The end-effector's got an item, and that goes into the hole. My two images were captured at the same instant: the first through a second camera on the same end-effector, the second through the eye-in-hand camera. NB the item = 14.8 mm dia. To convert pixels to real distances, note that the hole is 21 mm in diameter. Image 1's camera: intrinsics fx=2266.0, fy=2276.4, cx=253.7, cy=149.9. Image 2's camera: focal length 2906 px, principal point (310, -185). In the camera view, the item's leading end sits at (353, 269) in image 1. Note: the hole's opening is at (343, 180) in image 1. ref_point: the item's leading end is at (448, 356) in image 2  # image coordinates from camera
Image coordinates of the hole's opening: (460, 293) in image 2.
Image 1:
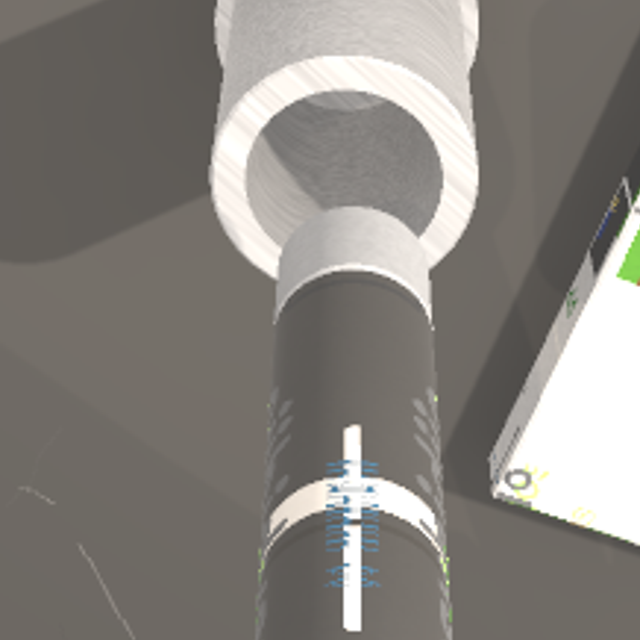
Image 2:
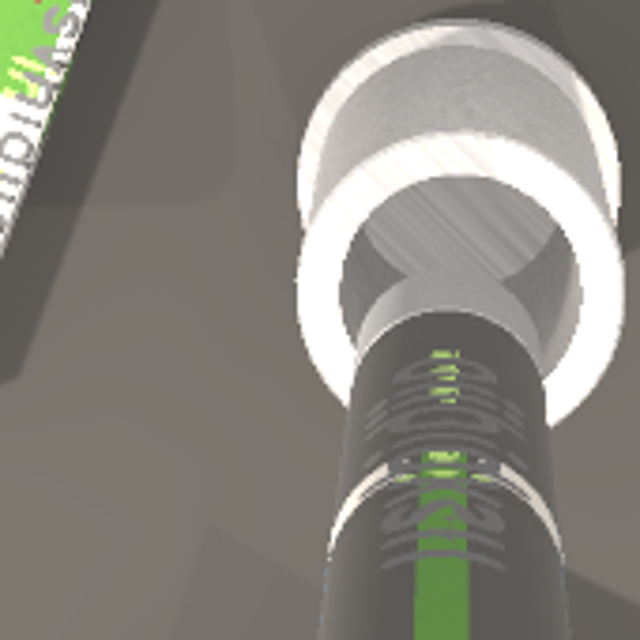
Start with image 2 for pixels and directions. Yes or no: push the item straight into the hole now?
Yes. It's lined up and straight, so push it straight in.
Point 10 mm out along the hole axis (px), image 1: (342, 224)
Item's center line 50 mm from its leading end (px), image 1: (353, 576)
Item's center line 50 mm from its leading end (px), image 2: (445, 578)
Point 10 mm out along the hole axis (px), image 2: (461, 325)
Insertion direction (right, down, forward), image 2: [0.05, -0.10, 0.99]
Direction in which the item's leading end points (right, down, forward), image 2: [0.05, -0.09, 0.99]
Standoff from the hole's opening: 19.5 mm
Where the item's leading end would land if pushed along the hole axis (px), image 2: (448, 292)
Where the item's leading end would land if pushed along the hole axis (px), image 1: (353, 181)
